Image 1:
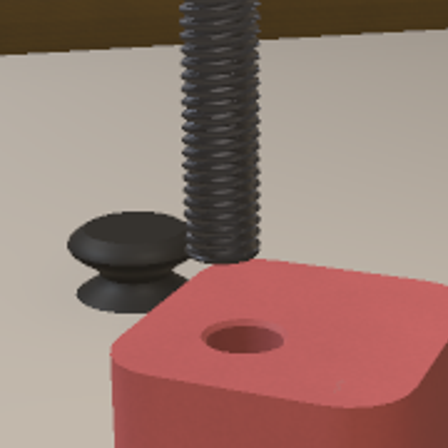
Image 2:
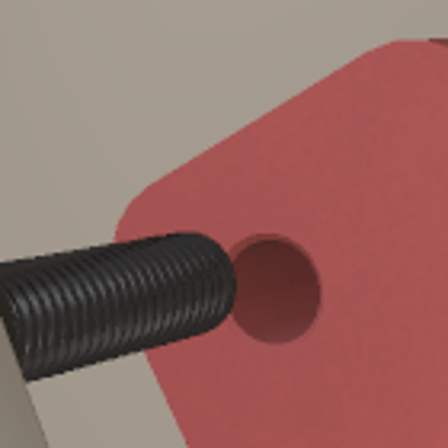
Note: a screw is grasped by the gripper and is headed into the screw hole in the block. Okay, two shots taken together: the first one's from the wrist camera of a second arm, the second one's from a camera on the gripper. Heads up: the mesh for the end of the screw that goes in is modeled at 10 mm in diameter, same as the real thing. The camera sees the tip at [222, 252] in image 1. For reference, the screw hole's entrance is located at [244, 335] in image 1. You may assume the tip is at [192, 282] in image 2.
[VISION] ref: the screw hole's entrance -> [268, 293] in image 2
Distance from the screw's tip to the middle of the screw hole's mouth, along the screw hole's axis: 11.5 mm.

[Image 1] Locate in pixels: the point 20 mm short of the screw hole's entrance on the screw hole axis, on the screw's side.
[244, 189]
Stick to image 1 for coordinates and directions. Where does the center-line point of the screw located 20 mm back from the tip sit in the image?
[220, 98]
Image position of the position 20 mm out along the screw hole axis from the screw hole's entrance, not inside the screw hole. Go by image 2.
[161, 319]
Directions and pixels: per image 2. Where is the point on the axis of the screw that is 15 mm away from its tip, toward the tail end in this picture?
[103, 302]
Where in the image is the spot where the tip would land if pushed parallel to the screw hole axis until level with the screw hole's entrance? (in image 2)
[251, 269]
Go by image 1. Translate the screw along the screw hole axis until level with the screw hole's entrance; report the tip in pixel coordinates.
[223, 334]
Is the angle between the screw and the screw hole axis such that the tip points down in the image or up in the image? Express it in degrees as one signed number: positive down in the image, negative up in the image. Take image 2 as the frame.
0
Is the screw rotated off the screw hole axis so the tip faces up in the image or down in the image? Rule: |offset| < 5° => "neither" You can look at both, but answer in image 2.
neither
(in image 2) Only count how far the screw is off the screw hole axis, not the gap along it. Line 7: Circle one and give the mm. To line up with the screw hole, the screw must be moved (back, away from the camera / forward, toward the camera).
Forward, toward the camera, 1.2 mm
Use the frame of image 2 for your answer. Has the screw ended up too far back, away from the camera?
Yes
